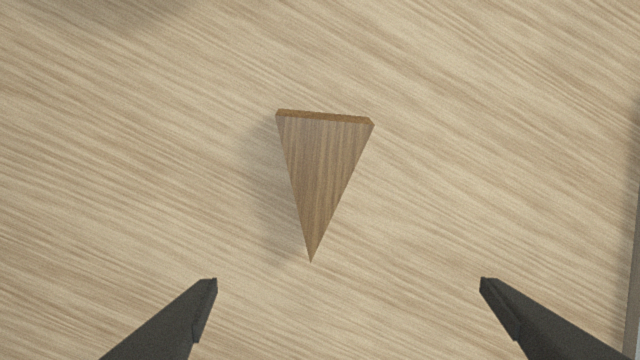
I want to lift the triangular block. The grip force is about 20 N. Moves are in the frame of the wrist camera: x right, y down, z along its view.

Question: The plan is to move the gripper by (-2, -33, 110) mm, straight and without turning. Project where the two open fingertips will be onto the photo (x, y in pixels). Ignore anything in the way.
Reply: (264, 167) and (396, 168)

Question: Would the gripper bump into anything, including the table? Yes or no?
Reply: No

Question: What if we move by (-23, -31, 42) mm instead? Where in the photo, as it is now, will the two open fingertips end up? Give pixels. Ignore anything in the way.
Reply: (181, 168) and (372, 168)

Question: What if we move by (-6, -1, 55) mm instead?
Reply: (237, 248) and (412, 248)

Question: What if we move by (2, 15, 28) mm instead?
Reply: (245, 309) and (454, 308)

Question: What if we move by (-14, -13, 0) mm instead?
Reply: (163, 233) and (425, 233)

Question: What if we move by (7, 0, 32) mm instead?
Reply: (261, 261) and (464, 261)

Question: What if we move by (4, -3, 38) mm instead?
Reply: (254, 248) and (449, 247)

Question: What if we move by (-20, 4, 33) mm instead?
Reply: (181, 274) and (384, 273)
